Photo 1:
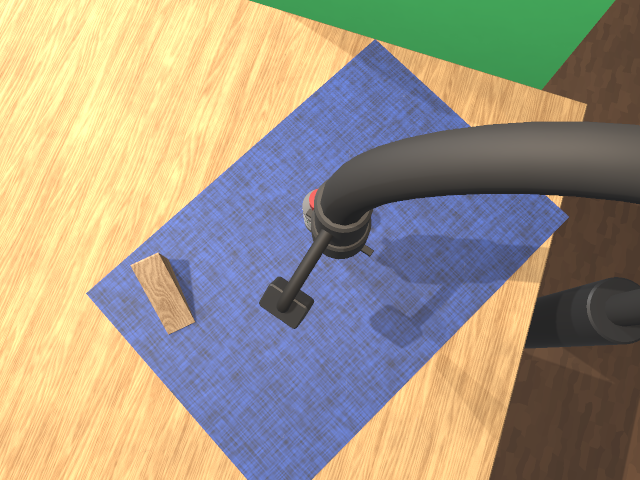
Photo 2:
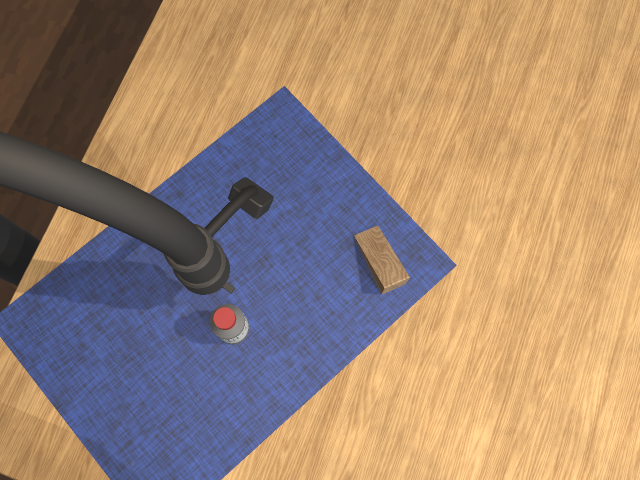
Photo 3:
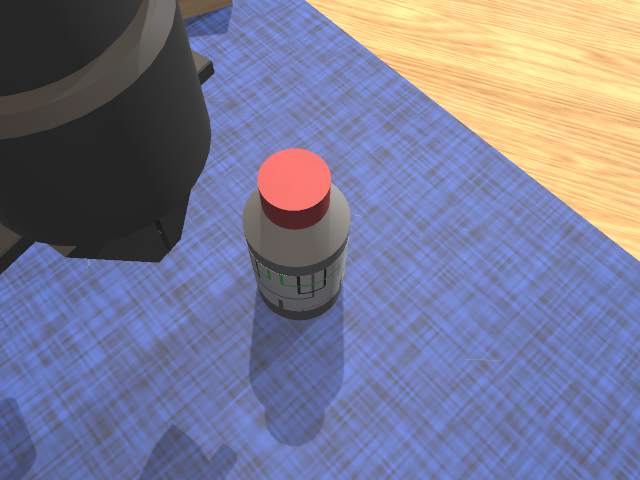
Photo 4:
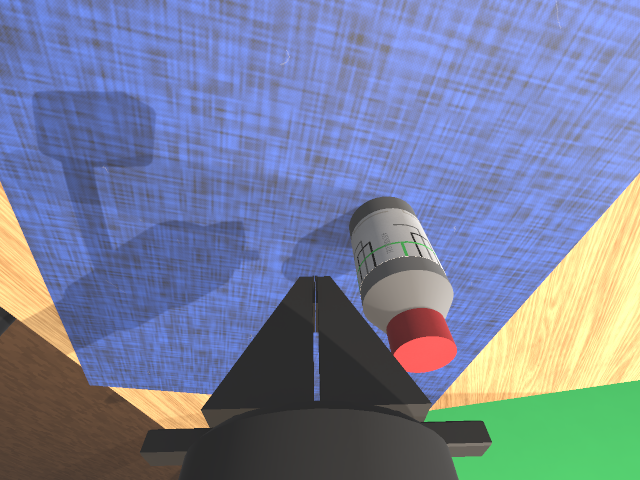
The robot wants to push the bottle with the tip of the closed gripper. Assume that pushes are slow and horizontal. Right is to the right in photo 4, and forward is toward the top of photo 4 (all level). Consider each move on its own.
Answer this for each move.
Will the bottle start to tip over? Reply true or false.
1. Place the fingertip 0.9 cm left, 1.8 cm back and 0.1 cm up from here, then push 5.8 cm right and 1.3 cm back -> true
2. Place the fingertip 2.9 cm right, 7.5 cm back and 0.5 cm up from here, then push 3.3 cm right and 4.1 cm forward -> true
